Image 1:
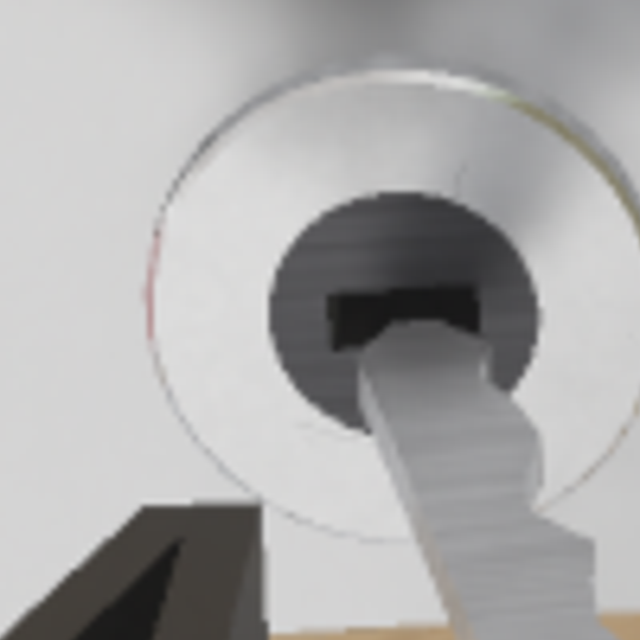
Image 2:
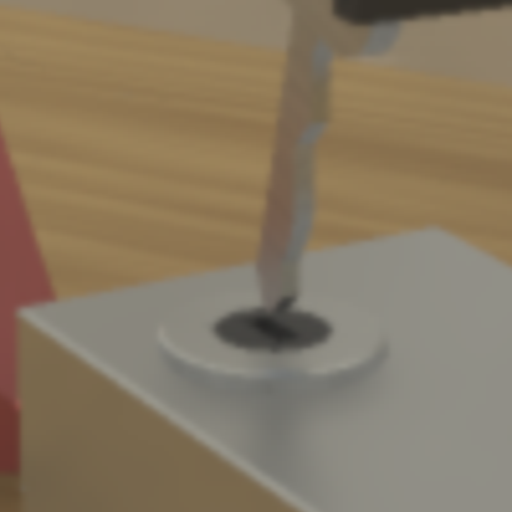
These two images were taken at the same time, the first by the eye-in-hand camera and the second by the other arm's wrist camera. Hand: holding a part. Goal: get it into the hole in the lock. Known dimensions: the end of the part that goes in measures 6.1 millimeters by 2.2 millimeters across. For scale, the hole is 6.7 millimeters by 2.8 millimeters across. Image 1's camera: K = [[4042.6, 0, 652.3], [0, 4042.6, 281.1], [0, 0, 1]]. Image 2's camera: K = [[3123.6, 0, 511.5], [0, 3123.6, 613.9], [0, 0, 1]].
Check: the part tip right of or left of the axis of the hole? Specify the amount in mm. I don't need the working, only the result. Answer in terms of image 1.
right, 0.6 mm

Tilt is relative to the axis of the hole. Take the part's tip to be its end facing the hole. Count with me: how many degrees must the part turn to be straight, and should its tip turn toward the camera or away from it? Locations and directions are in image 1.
3 degrees, toward the camera.

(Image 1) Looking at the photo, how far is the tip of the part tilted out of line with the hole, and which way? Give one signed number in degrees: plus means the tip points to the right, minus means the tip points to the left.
-13°

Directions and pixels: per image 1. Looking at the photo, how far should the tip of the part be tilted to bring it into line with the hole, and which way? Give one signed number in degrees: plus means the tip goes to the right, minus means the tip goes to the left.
13°
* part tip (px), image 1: [414, 343]
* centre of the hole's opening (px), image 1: [403, 317]
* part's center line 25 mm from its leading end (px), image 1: [531, 597]
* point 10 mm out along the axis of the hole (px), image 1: [390, 413]
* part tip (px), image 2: [275, 306]
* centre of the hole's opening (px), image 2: [272, 329]
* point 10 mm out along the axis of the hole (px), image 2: [273, 236]
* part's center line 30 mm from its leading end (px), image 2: [314, 44]
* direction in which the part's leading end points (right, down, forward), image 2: [-0.17, 0.78, 0.61]
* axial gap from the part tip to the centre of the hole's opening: 2.8 mm
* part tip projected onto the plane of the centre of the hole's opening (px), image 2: [275, 331]
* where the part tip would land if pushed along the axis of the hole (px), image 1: [417, 318]

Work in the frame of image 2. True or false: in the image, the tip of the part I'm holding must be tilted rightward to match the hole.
True

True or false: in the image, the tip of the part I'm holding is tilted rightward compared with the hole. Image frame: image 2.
False

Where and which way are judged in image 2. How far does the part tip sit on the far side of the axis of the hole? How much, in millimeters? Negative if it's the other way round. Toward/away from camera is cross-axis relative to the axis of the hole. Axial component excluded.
-0.6
